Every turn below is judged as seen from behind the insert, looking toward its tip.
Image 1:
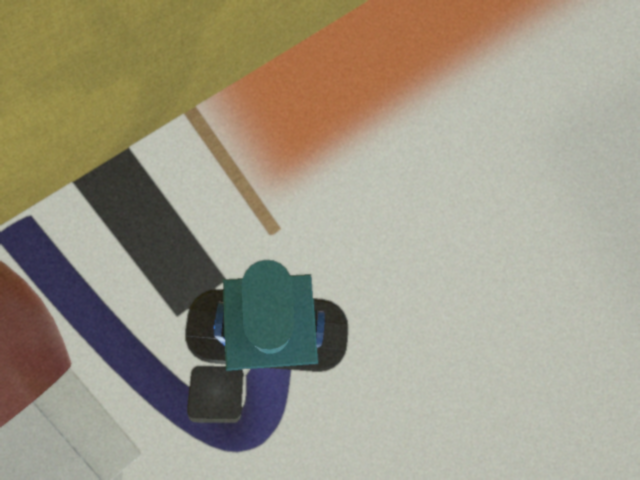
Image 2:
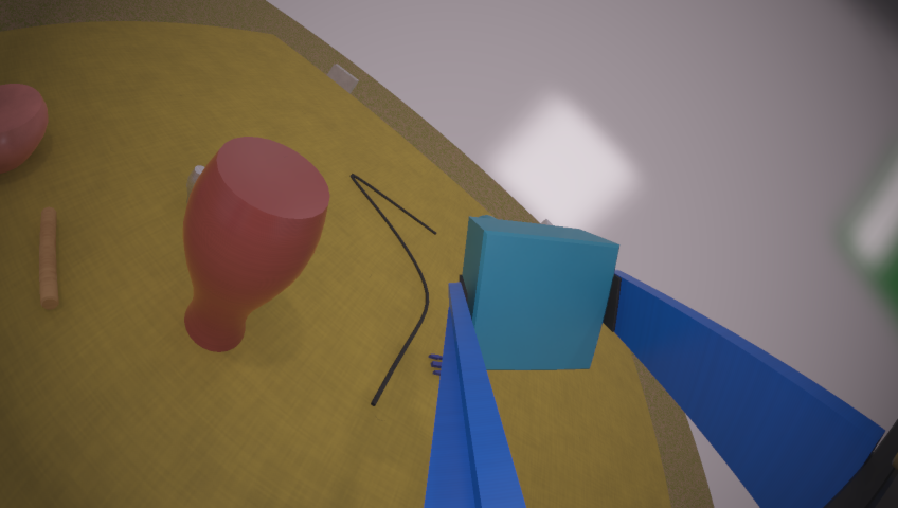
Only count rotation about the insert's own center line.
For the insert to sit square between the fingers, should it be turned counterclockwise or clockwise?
counterclockwise
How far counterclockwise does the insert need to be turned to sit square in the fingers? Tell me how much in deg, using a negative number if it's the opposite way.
9
